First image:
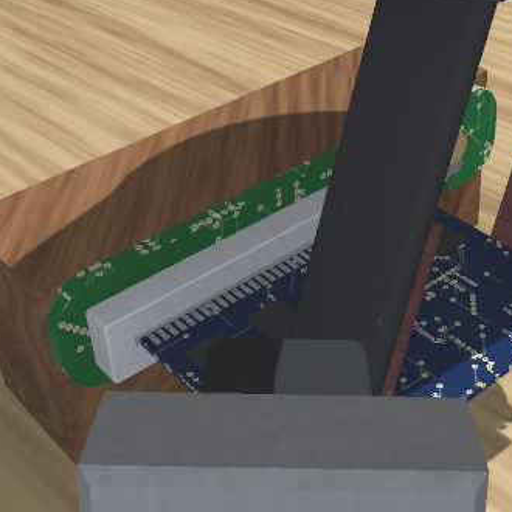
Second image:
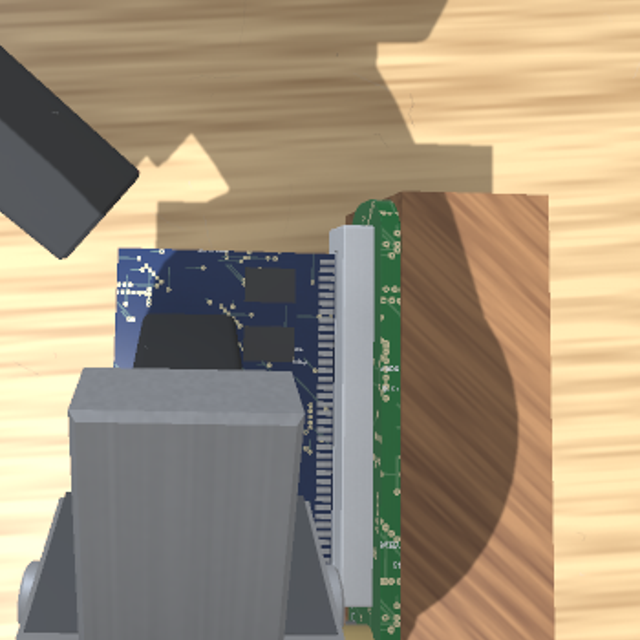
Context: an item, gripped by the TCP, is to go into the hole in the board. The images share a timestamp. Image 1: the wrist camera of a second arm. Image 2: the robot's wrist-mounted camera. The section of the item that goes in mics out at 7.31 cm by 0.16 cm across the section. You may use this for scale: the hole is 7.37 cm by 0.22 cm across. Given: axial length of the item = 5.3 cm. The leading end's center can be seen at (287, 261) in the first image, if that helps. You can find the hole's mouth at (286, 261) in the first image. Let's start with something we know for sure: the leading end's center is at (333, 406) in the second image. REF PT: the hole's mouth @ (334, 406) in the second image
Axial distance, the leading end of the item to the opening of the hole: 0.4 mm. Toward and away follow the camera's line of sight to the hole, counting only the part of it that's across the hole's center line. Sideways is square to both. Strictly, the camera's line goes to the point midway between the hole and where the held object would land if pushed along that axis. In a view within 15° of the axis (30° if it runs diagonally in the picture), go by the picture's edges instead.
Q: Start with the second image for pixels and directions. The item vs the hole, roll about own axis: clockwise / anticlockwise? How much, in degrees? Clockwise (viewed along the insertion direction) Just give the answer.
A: 0 deg
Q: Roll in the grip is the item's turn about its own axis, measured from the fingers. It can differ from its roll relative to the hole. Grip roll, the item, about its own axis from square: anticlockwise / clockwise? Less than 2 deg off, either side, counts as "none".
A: anticlockwise
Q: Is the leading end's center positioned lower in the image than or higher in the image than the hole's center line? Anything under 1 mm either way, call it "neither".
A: neither
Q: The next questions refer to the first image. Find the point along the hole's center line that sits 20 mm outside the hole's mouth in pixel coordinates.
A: (350, 305)
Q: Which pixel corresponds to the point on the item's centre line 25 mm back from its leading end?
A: (368, 318)
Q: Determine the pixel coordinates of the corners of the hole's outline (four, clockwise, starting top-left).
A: (141, 335), (406, 190), (406, 198), (143, 344)
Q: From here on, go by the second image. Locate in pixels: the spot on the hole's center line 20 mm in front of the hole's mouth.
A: (251, 404)
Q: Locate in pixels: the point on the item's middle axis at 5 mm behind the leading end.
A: (312, 405)
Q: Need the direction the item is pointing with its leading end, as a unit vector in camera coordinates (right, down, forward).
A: [1.00, 0.03, 0.02]
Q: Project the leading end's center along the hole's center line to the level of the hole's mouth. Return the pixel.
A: (334, 406)
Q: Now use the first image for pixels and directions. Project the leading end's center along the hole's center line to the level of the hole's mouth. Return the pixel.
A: (286, 260)
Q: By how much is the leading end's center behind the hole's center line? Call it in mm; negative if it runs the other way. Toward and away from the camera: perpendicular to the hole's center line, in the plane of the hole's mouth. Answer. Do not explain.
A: 0
